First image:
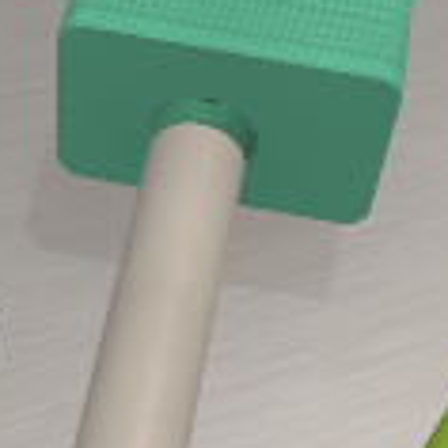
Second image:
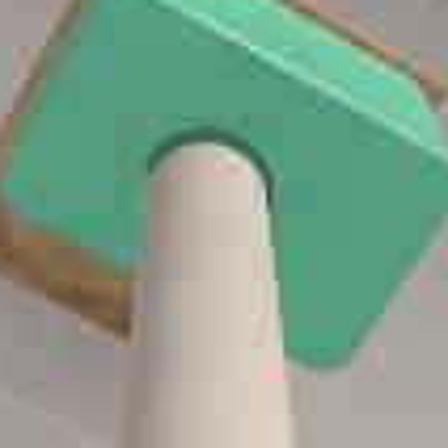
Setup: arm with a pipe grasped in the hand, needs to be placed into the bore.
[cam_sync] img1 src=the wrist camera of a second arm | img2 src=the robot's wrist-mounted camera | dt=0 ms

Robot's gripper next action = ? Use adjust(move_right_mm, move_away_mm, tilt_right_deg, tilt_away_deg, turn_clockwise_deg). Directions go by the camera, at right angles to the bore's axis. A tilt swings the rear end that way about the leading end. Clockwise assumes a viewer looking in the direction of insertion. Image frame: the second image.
adjust(0.0, 0.6, 0, 0, 0)
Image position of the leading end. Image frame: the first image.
(196, 158)
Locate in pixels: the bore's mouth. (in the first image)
(202, 139)
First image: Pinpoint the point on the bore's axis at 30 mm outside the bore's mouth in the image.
(174, 266)
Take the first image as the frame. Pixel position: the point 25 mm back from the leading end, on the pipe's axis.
(172, 266)
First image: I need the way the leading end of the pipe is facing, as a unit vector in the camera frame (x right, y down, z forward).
[0.17, -0.80, 0.57]
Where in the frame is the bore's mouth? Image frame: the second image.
(205, 193)
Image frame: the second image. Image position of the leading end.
(205, 200)
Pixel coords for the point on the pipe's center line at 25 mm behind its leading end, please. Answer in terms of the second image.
(205, 261)
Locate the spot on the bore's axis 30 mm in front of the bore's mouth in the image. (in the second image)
(205, 264)
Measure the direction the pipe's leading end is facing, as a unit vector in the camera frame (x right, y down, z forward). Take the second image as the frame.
[0.00, -0.47, 0.88]
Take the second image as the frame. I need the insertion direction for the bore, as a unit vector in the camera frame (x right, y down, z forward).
[0.00, -0.47, 0.88]
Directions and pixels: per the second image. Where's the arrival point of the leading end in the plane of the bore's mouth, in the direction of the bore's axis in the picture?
(204, 189)
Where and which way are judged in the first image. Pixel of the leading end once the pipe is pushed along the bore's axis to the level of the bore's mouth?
(201, 137)
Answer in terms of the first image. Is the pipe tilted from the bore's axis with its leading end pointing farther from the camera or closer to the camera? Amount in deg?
0°
